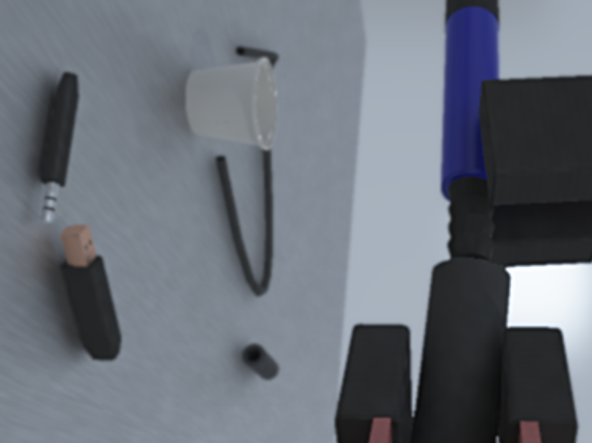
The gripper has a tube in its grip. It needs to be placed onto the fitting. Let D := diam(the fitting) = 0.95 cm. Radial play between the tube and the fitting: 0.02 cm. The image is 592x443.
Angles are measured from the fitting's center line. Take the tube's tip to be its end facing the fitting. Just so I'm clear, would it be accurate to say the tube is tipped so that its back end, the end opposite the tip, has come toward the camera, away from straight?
No
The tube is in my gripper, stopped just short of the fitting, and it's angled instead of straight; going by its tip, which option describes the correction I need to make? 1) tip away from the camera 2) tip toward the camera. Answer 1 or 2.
1
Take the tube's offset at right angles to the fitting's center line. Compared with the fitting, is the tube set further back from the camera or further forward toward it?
Further forward
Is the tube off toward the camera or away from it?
toward
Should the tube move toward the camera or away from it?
away
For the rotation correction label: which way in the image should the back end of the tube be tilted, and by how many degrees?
Right, 5°
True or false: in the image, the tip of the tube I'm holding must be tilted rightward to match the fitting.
False
